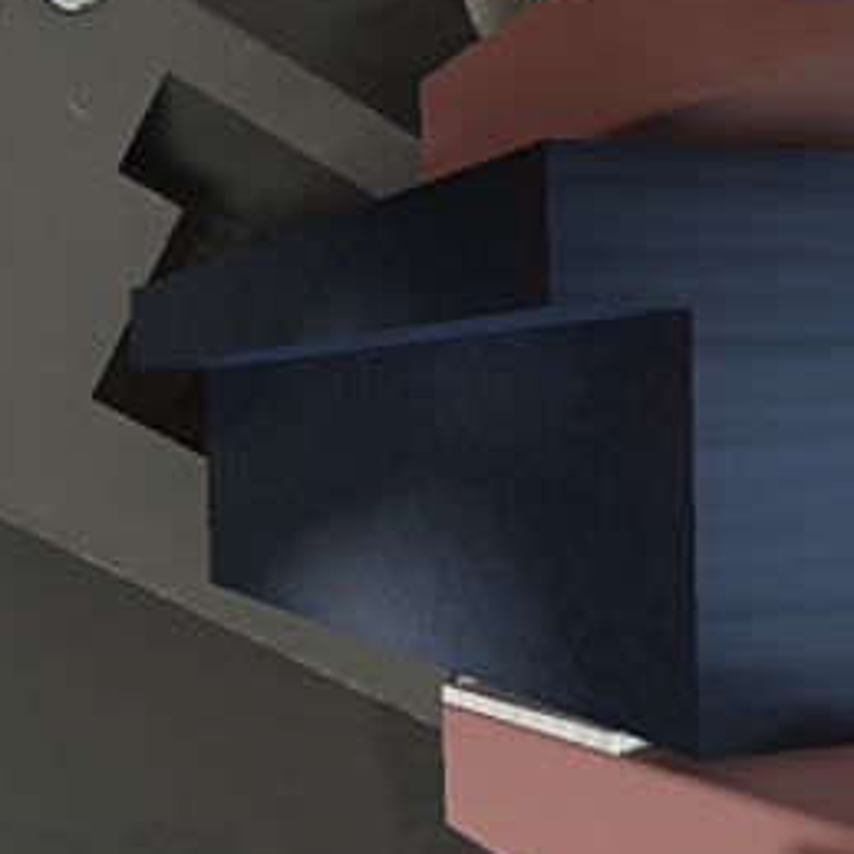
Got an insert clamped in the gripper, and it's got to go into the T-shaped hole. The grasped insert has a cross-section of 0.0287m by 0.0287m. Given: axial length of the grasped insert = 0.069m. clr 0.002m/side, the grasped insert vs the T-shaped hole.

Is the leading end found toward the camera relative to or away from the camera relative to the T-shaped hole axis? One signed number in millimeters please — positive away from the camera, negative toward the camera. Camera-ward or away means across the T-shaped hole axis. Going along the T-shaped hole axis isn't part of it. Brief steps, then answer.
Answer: Leading end at (271, 435), T-shaped hole at (236, 293)
Gap along the axis ≈ 2.6 mm
Pushed straight in, it lands at (261, 435)
Its miss has a component of 8.4 px away from the camera
Scale that way ≈ 9.24 px/mm
Offset = 8.4 / 9.24 = 0.9 mm
Final answer: +0.9

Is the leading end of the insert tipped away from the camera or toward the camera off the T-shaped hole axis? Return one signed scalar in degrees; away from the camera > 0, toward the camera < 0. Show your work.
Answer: If it were straight, the insert would be seen about 22° from end-on
It's seen about 22° from end-on
Its back end leans 22 - 22 = 0°
Final answer: 0

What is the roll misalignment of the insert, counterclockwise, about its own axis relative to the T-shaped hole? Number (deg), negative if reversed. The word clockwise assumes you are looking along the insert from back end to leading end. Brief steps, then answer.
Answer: Across its leading end, its midline runs from (268, 291) to (274, 579)
Matched to the T-shaped hole, that would run from (330, 308) to (210, 566)
So it's rolled about 28° counterclockwise
Final answer: +28

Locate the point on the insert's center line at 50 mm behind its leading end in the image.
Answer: (572, 443)

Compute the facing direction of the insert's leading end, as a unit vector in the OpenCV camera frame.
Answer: [-0.28, 0.00, 0.96]

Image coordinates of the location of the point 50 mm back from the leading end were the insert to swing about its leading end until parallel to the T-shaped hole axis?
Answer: (572, 443)

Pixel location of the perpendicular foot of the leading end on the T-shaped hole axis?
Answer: (245, 290)
